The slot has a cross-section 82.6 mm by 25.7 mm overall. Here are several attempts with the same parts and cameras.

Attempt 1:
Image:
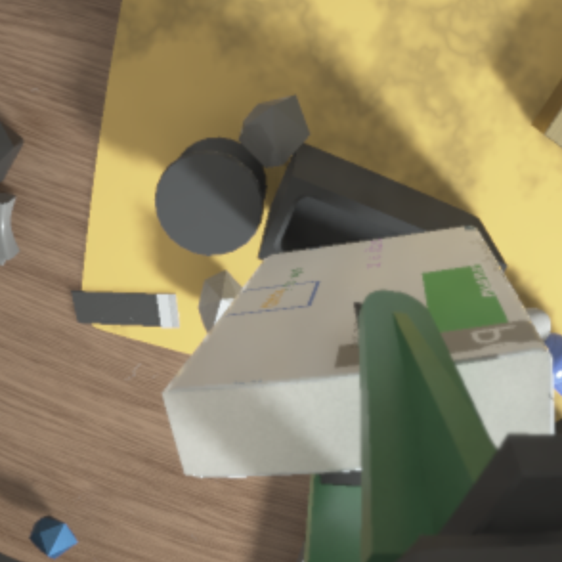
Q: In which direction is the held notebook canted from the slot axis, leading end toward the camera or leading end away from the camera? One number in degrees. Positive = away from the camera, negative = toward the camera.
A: 11
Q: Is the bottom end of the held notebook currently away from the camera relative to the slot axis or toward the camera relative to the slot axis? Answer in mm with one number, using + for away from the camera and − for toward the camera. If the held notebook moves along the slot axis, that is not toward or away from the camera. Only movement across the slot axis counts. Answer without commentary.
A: -4.4
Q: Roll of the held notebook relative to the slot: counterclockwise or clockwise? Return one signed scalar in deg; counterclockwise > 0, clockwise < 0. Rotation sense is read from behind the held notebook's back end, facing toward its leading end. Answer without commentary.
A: 34
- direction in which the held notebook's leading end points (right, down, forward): [0.20, -0.19, 0.96]

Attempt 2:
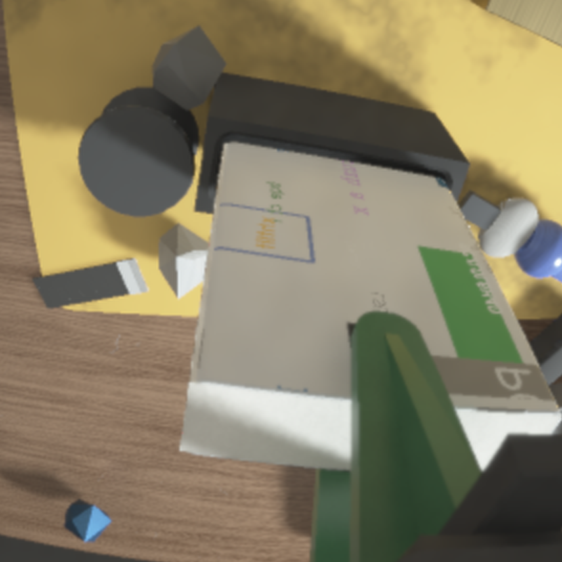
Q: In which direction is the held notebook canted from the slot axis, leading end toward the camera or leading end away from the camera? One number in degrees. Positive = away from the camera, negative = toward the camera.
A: 0
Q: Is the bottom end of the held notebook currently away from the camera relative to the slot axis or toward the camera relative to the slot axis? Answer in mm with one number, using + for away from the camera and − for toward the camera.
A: 0.0
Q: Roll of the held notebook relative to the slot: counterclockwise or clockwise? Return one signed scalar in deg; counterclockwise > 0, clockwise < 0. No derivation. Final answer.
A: 0
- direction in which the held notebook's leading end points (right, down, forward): [0.01, -0.50, 0.87]

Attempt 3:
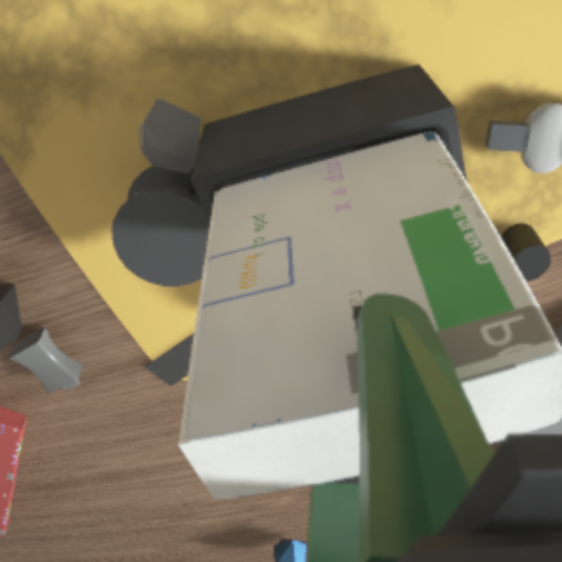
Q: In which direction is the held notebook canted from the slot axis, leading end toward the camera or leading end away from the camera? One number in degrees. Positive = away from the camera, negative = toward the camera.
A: 0
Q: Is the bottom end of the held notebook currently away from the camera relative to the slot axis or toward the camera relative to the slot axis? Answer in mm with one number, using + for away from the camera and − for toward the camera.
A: -0.5
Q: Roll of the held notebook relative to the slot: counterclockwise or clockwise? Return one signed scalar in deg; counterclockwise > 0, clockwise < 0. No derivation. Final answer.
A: 0
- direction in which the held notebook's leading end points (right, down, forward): [0.01, -0.50, 0.87]
